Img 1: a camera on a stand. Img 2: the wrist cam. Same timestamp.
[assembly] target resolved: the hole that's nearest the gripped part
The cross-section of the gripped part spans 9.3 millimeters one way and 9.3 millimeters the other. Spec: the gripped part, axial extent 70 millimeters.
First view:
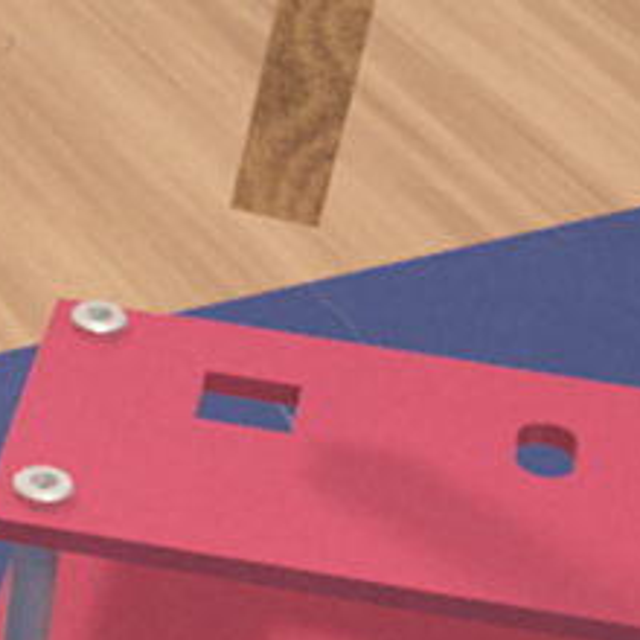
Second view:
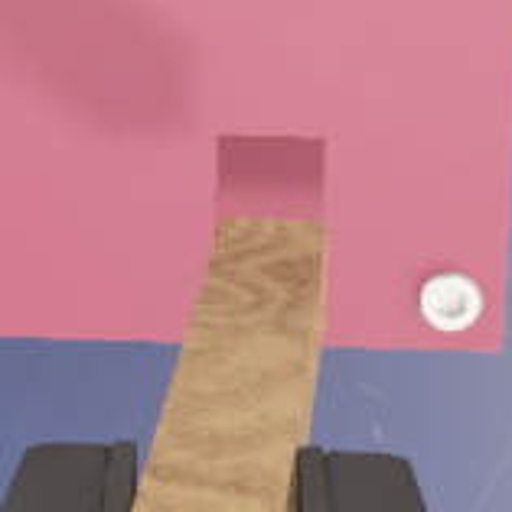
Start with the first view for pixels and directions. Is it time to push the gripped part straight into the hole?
Not yet. Tilt the gripped part's tail end 4° left, pivoting on its tip. Move the gripped part 1 mm to the near side. Then slide it straight in.
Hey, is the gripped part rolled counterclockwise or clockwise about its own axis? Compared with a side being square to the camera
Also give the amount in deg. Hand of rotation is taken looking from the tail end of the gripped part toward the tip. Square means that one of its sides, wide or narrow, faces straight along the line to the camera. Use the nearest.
0°
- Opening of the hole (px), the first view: [248, 402]
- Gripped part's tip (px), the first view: [279, 198]
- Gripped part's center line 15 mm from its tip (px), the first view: [310, 67]
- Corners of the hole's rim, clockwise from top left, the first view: [205, 370], [302, 385], [291, 434], [192, 418]
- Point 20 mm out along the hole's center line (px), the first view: [273, 237]
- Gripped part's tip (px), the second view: [273, 269]
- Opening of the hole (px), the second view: [270, 188]
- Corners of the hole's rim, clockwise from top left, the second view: [217, 134], [326, 137], [322, 241], [214, 238]
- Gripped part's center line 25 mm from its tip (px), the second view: [252, 365]
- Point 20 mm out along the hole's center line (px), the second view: [272, 247]
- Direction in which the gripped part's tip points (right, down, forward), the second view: [0.10, -0.25, 0.96]
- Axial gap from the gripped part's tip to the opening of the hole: 24 mm
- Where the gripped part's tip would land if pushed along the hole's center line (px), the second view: [270, 196]
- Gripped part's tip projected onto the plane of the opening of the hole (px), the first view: [248, 398]
